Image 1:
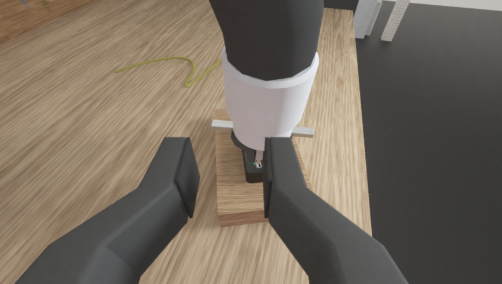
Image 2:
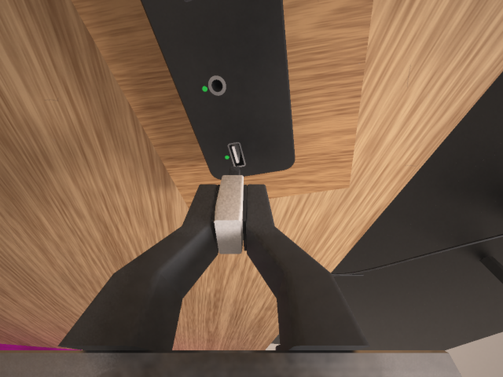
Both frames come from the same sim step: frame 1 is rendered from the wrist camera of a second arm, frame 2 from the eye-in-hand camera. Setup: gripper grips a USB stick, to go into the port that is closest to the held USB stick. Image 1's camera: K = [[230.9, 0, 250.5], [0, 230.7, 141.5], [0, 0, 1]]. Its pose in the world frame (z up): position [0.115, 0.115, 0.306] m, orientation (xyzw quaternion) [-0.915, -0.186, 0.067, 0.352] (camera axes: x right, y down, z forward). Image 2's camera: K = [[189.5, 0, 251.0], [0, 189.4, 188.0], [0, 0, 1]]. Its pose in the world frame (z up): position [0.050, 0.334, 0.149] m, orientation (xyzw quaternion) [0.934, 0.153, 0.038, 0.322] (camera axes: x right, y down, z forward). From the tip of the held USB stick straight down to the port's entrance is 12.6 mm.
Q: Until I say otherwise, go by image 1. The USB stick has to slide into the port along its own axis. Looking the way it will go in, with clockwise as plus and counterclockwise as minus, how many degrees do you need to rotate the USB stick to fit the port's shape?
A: -12°
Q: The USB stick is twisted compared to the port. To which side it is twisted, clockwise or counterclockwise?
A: Clockwise
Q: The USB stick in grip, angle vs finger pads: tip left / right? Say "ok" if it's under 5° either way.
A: ok
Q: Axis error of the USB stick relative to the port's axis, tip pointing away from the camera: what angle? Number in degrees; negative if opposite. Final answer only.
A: -2
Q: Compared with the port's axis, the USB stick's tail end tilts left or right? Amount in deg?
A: Right, 2°
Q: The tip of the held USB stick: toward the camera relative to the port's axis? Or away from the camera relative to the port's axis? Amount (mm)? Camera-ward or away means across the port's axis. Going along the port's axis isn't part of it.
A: Toward, 5.1 mm
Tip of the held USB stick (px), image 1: (258, 160)
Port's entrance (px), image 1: (258, 163)
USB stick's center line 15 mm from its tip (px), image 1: (259, 152)
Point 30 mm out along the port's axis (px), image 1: (259, 148)
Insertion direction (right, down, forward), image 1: [-0.01, 0.67, 0.74]
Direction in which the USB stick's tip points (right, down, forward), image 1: [-0.05, 0.70, 0.72]
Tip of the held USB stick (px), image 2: (235, 177)
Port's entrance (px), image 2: (237, 155)
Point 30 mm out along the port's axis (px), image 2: (230, 192)
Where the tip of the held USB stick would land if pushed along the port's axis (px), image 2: (237, 164)
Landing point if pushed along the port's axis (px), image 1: (258, 166)
